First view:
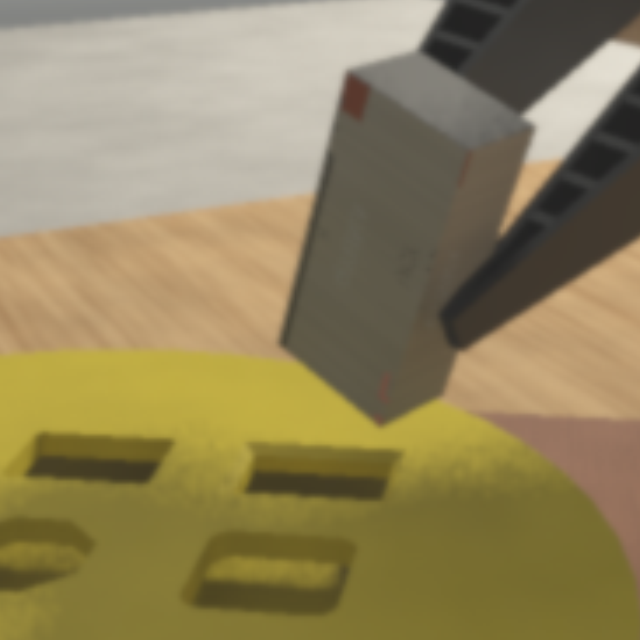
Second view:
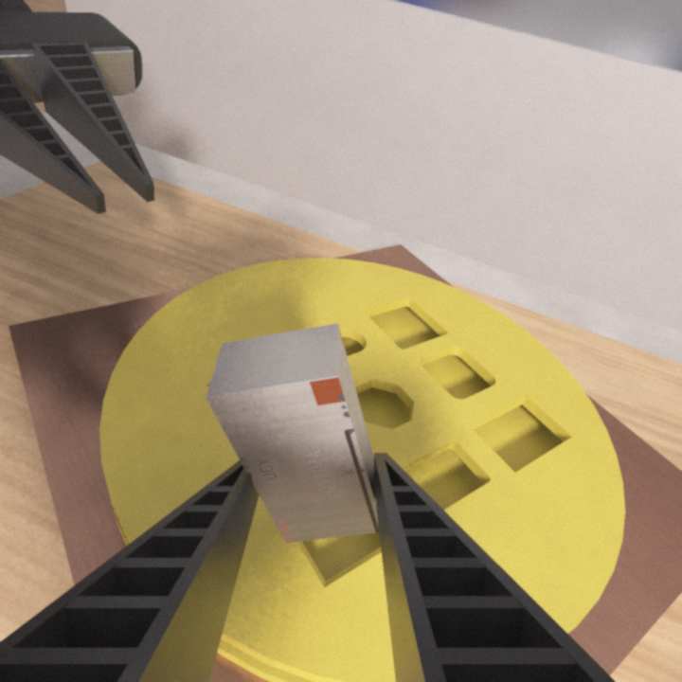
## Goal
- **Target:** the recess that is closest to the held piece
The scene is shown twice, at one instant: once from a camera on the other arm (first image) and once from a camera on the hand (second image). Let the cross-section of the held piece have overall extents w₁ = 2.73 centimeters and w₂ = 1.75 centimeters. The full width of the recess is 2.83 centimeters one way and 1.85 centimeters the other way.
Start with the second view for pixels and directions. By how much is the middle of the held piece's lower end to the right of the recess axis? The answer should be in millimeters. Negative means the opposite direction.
-5.8
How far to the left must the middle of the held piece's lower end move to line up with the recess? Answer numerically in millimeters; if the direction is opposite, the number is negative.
-5.8
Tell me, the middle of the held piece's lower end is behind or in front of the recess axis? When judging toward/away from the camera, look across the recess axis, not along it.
in front
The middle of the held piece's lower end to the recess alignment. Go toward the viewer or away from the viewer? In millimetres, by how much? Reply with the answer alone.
7.1 mm away
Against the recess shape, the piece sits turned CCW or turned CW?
CW
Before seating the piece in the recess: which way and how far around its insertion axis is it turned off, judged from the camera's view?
clockwise 33°
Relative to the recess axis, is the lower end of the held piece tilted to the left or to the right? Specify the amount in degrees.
21° right
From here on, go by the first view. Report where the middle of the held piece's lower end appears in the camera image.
(359, 370)
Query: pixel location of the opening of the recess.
(314, 470)
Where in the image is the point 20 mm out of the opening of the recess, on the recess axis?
(311, 374)
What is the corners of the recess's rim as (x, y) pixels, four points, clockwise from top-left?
(253, 446), (394, 453), (380, 496), (230, 487)
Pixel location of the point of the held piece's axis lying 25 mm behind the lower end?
(391, 262)
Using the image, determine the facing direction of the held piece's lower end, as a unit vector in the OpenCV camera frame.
[-0.20, 0.78, 0.59]
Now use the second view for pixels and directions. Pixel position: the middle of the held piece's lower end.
(334, 509)
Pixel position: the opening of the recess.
(347, 530)
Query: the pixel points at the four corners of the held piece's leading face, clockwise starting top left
(290, 488), (379, 476), (383, 532), (286, 543)
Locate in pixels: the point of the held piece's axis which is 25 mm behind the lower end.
(313, 455)
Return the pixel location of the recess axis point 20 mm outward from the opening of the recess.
(359, 497)
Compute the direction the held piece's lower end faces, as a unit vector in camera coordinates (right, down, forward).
[0.21, 0.76, 0.61]
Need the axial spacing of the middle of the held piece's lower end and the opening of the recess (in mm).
21.2
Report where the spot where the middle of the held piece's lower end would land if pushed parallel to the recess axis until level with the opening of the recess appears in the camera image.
(323, 543)
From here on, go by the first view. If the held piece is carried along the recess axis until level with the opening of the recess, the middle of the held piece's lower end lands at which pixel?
(361, 473)
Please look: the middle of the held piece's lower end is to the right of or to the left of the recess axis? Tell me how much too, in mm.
9.0 mm right
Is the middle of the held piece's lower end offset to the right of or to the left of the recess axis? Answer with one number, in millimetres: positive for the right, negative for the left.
9.0
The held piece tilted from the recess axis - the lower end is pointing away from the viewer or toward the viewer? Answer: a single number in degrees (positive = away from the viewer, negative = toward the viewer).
17
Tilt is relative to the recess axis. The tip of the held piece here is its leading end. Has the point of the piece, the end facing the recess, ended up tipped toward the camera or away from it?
Away from it
